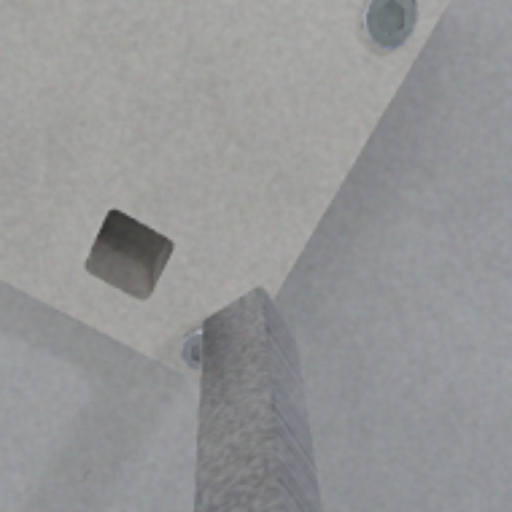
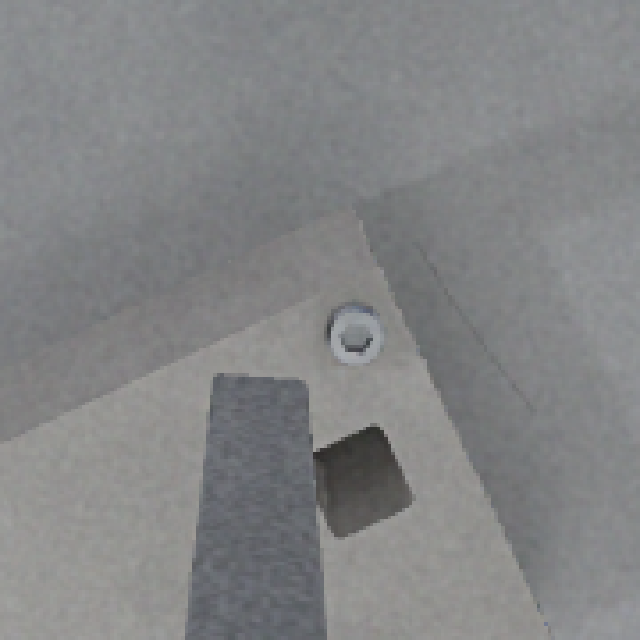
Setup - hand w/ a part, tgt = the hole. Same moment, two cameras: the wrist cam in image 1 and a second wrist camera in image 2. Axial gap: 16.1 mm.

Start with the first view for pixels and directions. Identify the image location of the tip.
(250, 332)
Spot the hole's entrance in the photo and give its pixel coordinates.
(129, 256)
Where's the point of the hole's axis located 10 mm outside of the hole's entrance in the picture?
(120, 283)
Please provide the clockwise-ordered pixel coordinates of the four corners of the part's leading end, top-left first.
(199, 322), (261, 282), (299, 343), (239, 380)
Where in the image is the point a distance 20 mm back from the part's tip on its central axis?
(253, 400)
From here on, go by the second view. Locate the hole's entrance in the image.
(357, 481)
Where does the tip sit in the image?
(258, 424)
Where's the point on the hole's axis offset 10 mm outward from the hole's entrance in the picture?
(368, 528)
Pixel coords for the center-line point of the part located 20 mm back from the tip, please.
(256, 528)
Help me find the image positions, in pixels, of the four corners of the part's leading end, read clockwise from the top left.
(212, 372), (308, 379), (303, 476), (207, 468)
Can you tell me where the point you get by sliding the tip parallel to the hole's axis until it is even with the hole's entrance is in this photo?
(252, 361)
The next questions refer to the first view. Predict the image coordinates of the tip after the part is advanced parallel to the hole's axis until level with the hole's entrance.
(251, 286)
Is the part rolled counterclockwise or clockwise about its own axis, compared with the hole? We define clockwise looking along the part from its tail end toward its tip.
clockwise
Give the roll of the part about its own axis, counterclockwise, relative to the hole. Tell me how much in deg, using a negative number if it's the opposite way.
-28
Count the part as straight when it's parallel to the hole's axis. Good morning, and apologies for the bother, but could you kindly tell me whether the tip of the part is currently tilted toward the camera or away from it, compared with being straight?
Away
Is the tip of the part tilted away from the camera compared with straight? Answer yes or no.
yes
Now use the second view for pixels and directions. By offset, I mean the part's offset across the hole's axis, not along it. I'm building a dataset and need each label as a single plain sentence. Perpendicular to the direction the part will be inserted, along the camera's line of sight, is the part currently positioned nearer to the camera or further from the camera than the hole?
It is positioned nearer to the camera.
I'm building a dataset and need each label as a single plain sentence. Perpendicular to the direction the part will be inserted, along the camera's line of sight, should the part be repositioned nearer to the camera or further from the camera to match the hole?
It should be repositioned further from the camera.
